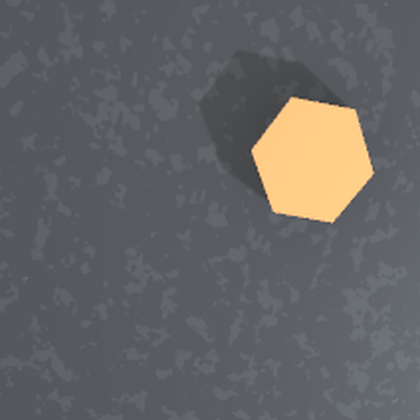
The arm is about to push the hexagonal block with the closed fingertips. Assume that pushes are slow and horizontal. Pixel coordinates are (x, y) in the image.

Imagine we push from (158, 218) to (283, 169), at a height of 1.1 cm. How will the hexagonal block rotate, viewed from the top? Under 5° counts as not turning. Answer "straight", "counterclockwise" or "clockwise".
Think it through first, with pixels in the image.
In the image, it goes mostly right.
The center of mass is at (311, 160).
The push's line passes through the center of mass.
Pushing right, through the center of mass, slides it with almost no turn.
Answer: straight
